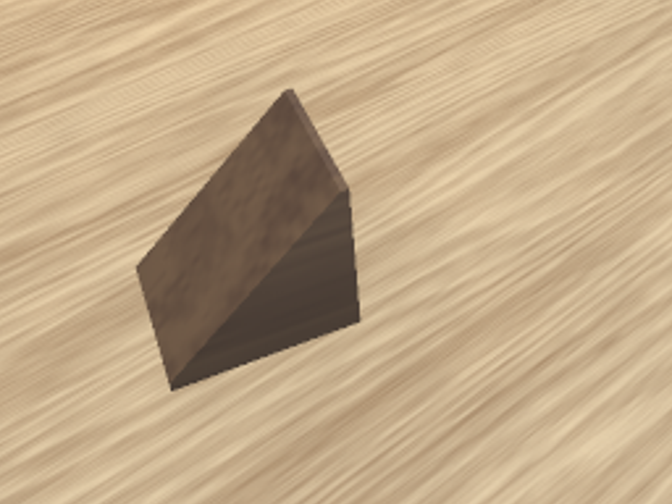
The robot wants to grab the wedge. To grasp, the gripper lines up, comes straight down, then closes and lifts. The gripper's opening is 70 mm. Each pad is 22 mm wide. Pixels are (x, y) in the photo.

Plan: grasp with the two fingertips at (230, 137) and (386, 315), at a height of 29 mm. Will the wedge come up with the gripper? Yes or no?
Yes
